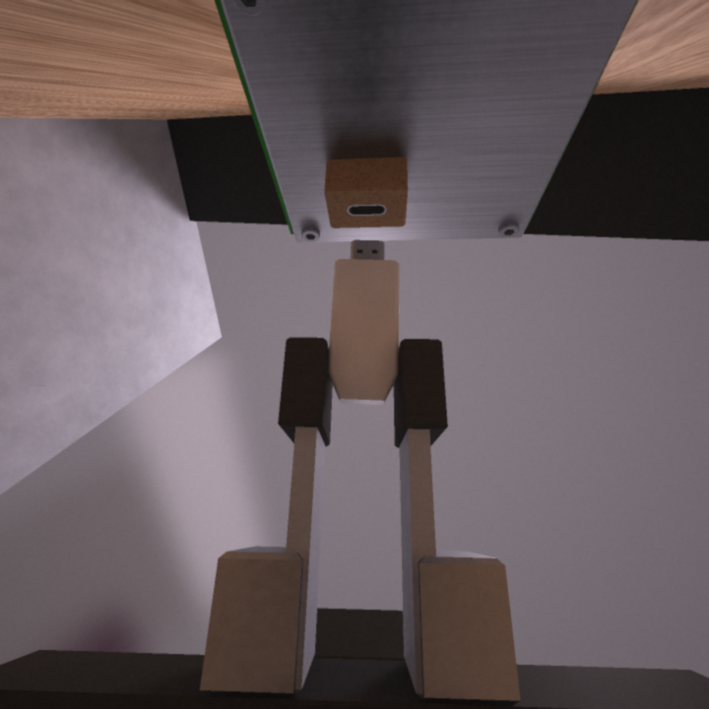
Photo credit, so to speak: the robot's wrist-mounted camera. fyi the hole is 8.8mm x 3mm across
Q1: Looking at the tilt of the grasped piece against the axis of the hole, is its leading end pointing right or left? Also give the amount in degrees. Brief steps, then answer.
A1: Leading end at (367, 242)
30 mm back along its center line: (363, 358)
If it were straight, that would be at (365, 355)
The difference has a component of 2.4 px left
At about 4.52 px/mm, that's 2.4 / 4.52 = 0.5 mm
Its rear end leans asin(0.5 / 30) = 1° that way, so its leading end points right
So: right, 1°
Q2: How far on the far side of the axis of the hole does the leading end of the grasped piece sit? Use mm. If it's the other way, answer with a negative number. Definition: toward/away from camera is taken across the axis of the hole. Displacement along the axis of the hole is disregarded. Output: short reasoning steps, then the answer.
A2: Leading end at (367, 242), hole at (366, 210)
Gap along the axis ≈ 6.6 mm
Pushed straight in, it lands at (368, 221)
Its miss has a component of 11.0 px to the far side
Scale that way ≈ 2.8 px/mm
Offset = 11.0 / 2.8 = 3.9 mm
So: 3.9
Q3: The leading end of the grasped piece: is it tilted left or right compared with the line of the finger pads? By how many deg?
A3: right, 1°
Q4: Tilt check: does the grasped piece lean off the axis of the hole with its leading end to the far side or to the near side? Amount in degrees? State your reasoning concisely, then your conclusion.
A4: If it were straight, the grasped piece would be seen about 52° from end-on
It's seen about 57° from end-on
Its rear end leans 57 - 52 = 5° to the far side, so its leading end points to the near side
So: near side, 5°
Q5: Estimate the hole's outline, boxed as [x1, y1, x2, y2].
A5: [348, 205, 384, 214]
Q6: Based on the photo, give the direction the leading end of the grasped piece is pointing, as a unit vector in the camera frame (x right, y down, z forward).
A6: [0.04, -0.95, 0.30]
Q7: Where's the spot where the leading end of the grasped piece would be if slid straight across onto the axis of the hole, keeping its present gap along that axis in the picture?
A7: (366, 232)
